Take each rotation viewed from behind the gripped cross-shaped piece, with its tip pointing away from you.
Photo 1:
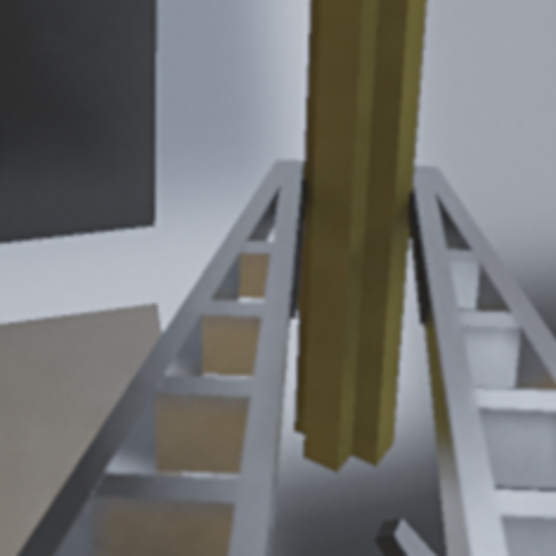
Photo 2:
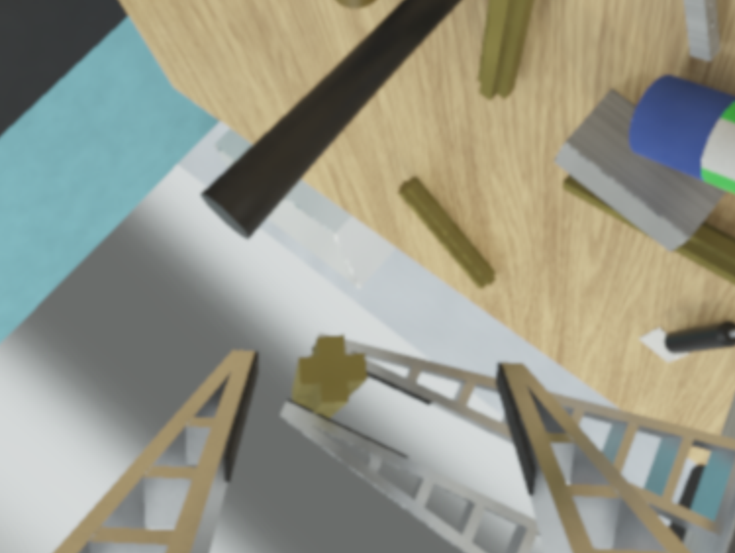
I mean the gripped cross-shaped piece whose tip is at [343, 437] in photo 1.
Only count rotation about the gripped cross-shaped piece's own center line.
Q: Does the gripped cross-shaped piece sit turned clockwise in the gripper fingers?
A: Yes
